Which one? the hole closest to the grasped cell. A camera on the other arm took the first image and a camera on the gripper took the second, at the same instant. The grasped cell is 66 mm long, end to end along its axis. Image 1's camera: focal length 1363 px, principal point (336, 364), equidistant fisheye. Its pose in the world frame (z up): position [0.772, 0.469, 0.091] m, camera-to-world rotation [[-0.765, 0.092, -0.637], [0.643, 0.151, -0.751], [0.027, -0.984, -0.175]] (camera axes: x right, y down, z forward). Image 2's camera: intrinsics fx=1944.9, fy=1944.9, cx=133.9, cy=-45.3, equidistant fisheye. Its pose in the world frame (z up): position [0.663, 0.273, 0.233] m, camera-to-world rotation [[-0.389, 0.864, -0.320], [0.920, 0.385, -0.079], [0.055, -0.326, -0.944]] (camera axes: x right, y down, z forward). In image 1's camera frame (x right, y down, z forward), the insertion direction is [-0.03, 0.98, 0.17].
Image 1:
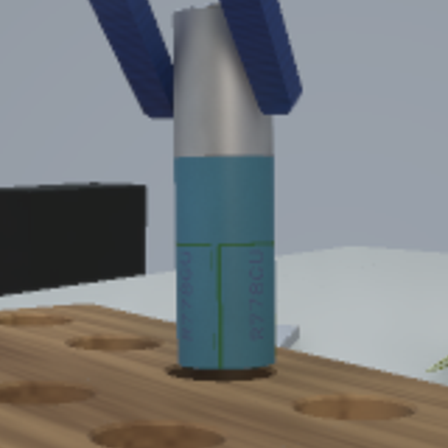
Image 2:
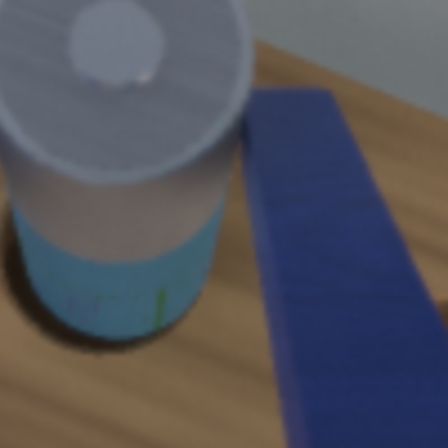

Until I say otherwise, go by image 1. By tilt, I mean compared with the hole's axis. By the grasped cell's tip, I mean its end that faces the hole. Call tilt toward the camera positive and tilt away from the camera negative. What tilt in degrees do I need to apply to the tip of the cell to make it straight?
-2°
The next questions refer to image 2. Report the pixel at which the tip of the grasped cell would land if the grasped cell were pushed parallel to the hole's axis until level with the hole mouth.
(117, 249)
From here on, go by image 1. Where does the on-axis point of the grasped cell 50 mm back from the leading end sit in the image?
(223, 92)
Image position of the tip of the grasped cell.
(227, 364)
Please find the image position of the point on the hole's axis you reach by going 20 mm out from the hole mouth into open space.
(221, 263)
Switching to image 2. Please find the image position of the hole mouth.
(102, 248)
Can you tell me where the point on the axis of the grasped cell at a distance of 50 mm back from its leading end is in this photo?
(116, 109)
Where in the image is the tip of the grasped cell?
(118, 246)
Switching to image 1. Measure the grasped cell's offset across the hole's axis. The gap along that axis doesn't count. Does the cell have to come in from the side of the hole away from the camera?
No
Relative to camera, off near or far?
Near
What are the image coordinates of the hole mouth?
(220, 370)
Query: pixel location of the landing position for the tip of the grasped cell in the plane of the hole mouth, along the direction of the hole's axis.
(226, 371)
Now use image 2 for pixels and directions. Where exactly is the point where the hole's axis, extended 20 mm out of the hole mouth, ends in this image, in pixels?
(110, 207)
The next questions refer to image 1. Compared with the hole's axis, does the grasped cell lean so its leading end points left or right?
right
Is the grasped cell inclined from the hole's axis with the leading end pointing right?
yes
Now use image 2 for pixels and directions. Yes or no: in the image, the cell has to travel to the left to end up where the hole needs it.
Yes
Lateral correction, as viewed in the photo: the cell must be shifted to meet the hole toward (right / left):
Left
